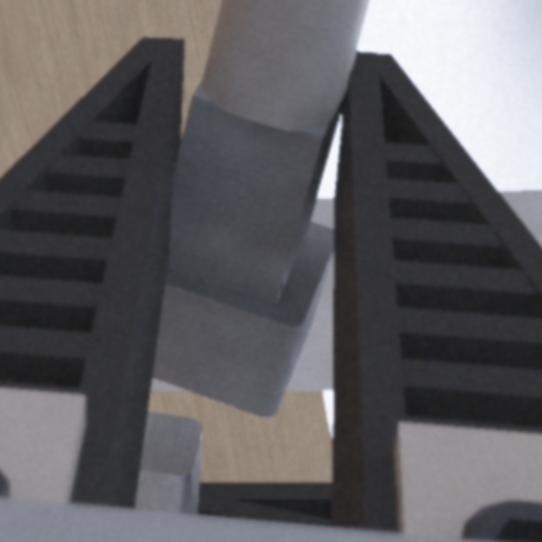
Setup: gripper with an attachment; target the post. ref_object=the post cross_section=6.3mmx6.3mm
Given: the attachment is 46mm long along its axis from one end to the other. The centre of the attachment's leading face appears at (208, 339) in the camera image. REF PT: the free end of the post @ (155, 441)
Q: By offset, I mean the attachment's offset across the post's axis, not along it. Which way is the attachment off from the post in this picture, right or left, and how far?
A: Right, 3.5 mm

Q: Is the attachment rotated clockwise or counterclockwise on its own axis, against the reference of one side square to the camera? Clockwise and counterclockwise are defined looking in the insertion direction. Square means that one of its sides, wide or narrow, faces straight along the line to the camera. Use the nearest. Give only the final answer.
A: clockwise

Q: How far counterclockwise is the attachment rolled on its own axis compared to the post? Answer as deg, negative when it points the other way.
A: -7

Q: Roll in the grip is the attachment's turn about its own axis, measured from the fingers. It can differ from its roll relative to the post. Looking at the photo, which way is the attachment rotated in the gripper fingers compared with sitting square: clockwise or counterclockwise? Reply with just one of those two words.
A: clockwise

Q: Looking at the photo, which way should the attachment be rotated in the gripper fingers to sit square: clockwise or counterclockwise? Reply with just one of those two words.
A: counterclockwise
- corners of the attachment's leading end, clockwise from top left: (151, 264), (314, 320), (272, 424), (95, 360)
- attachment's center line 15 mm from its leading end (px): (254, 163)
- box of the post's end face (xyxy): [104, 407, 204, 477]
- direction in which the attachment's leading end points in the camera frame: [-0.17, 0.84, 0.51]
